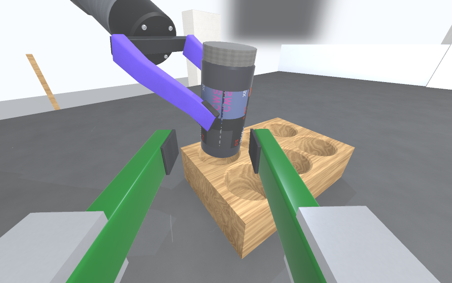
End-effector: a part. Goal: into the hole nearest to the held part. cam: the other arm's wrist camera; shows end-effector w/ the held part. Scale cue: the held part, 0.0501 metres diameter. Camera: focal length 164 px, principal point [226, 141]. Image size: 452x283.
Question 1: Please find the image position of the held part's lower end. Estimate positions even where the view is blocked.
[220, 145]

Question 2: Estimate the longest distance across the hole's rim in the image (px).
41 px

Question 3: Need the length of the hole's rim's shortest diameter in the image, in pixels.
23 px

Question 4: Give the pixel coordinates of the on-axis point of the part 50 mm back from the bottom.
[223, 110]

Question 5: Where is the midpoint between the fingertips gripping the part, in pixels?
[229, 114]

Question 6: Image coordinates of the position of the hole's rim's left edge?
[198, 151]

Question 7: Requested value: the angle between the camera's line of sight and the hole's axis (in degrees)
57 deg

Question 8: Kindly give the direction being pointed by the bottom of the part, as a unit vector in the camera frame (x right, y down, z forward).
[-0.10, 0.80, 0.59]

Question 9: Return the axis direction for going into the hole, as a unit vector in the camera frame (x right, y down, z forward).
[-0.01, 0.87, 0.50]

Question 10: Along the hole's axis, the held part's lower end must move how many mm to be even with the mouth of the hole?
10 mm

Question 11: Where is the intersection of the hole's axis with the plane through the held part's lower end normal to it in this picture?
[218, 145]

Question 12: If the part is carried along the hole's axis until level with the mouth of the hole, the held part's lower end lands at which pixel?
[220, 152]

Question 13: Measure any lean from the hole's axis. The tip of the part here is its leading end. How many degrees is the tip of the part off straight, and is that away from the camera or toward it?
7°, away from the camera

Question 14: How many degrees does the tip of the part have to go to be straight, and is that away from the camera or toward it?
7°, toward the camera

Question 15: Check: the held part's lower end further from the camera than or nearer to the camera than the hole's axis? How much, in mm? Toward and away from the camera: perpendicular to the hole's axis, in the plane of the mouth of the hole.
Hard to tell from this view: probably between 7 mm nearer and 3 mm further. I'd look again from closer, or from another side.

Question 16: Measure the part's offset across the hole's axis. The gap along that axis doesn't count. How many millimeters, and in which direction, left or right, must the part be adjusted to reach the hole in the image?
2 mm, left

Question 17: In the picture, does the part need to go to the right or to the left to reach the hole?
It needs to go to the left.
